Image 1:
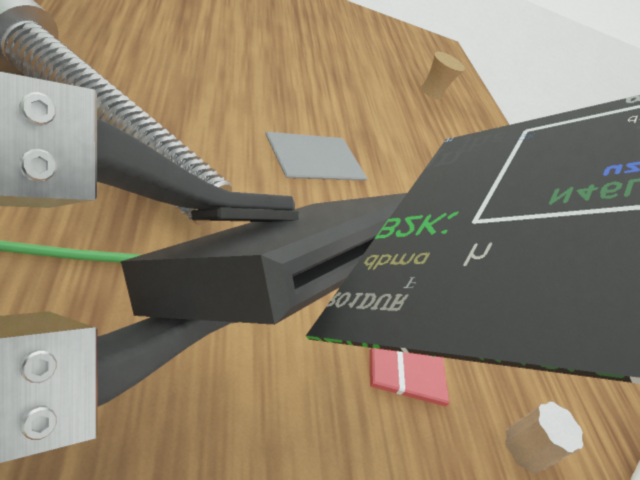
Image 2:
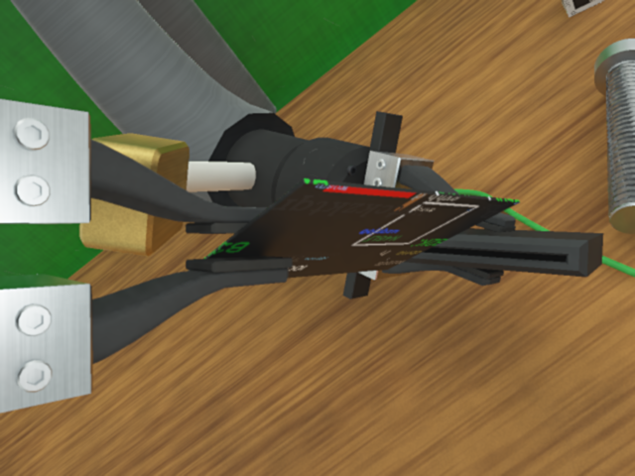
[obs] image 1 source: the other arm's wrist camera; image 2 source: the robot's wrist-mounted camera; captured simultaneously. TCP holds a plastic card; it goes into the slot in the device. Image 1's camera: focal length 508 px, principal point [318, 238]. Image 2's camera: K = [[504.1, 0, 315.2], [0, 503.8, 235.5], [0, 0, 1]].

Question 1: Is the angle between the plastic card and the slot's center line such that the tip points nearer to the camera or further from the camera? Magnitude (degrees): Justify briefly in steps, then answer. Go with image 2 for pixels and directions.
Tip at [446, 238]
50 mm back along its center line: [342, 240]
If it were straight, that would be at [371, 251]
The difference has a component of 27.6 px further from the camera
At about 3.35 px/mm, that's 27.6 / 3.35 = 8.2 mm
Its back end leans asin(8.2 / 50) = 9° that way, so its tip points nearer to the camera
Answer: 9 degrees nearer

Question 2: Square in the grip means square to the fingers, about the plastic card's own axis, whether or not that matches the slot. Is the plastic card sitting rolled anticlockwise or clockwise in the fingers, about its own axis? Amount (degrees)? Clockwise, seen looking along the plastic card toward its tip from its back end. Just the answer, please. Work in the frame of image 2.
25 degrees anticlockwise

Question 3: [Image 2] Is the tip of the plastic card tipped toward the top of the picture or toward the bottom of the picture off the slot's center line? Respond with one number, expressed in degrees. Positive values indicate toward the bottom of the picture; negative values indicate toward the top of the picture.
+5

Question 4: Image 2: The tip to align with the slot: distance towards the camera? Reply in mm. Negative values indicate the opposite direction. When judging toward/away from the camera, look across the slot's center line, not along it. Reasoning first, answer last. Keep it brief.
Image 2: tip at [446, 238], slot at [474, 253]
Image 1: tip at [387, 223], slot at [378, 242]
Let g be the gap along the axis, d the offset away from image 2's camera, and s the offset downward in image 2
s ≈ -6.7 mm
In image 2 it looks 7.1 mm out along the axis: 0.33 g + 0.94 d + 0.06 s = 7.1
In image 1 it looks 1.7 mm out along the axis: 0.87 g - 0.43 d + 0.23 s = 1.7
Solving: g = 6.5 mm, d = 5.7 mm
Answer: +5.7

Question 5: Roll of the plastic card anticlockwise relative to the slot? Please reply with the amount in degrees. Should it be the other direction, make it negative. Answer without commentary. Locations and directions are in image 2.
+27

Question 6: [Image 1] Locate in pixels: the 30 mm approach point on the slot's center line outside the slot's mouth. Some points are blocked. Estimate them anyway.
[537, 234]

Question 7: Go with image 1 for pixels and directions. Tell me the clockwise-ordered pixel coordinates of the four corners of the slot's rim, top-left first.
[296, 276], [430, 212], [431, 220], [298, 289]

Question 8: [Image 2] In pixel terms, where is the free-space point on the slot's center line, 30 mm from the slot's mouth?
[439, 262]

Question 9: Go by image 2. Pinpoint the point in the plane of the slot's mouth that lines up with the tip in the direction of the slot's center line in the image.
[453, 237]

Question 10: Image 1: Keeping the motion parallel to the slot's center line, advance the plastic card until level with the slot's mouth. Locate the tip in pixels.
[356, 225]
